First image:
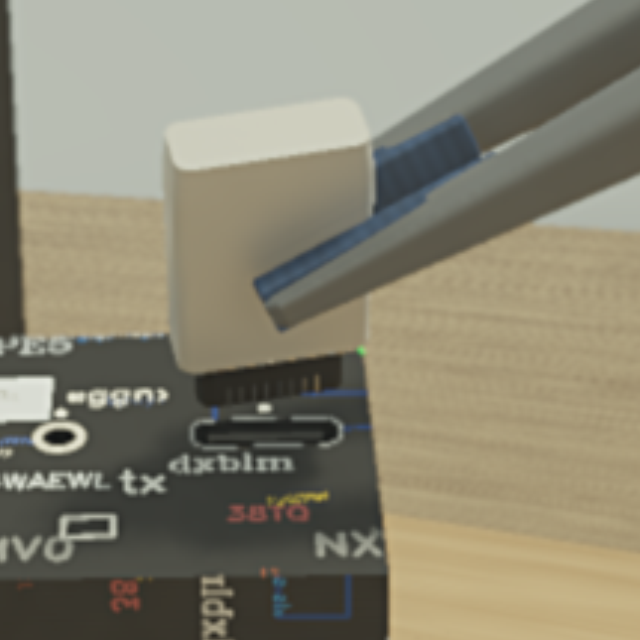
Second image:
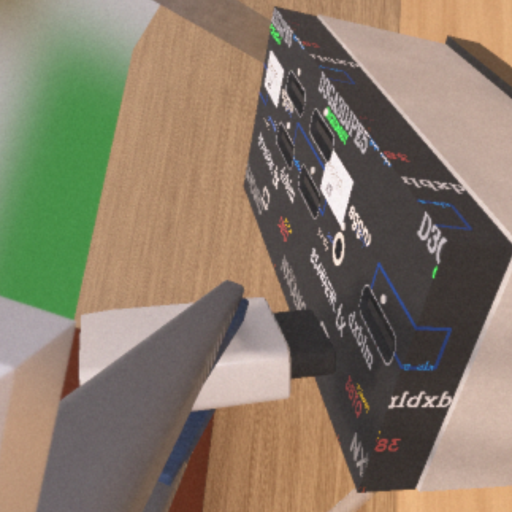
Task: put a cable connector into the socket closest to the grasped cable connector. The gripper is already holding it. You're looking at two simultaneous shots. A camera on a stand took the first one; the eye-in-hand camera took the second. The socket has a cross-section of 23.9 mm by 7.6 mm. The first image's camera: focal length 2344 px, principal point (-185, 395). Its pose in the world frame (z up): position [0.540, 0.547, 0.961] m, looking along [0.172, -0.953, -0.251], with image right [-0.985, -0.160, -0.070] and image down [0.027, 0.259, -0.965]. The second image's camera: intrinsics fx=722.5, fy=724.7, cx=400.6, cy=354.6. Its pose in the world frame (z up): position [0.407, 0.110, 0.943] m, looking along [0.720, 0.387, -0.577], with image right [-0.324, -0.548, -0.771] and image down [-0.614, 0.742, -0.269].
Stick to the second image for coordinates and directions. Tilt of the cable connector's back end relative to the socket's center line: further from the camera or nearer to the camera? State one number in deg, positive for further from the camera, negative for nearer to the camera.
5
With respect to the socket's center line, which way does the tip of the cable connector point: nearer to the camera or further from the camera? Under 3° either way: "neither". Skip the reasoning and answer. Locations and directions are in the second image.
nearer
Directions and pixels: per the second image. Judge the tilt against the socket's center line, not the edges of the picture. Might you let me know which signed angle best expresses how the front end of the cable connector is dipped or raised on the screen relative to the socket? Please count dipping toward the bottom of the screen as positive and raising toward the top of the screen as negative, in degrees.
-8°
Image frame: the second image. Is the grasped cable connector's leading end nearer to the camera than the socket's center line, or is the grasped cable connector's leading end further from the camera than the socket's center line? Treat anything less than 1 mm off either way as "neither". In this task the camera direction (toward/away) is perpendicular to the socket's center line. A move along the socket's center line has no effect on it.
further
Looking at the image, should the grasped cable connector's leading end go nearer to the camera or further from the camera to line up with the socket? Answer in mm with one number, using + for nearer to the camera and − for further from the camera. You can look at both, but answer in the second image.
2.5
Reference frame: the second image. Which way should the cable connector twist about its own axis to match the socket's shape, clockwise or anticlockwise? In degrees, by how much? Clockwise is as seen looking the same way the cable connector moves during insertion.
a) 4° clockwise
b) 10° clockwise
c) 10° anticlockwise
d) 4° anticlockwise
b
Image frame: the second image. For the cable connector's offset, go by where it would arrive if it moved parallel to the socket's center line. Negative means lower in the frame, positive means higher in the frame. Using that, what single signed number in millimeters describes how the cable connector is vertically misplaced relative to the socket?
-4.3 mm
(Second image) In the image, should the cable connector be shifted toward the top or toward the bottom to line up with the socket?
Toward the top
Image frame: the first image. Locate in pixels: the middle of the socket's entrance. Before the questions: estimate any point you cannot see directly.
(265, 432)
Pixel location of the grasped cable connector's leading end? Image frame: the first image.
(268, 386)
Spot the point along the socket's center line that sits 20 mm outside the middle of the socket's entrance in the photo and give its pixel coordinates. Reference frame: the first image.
(263, 328)
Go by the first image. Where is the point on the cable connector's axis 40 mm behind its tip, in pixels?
(266, 187)
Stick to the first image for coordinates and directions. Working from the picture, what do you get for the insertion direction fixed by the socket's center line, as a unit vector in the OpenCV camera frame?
[0.12, 0.83, 0.54]
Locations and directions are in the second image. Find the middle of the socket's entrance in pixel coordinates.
(376, 323)
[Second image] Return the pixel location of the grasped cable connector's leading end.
(322, 340)
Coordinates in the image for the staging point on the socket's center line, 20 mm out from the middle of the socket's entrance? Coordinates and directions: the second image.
(292, 319)
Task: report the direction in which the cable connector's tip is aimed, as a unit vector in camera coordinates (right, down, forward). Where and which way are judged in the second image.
[0.94, -0.11, 0.33]
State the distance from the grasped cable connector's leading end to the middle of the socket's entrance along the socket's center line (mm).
12.2 mm
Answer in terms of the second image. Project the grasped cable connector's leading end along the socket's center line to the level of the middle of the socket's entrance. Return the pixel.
(371, 341)
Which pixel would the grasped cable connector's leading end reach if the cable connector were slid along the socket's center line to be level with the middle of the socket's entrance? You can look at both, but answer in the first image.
(269, 449)
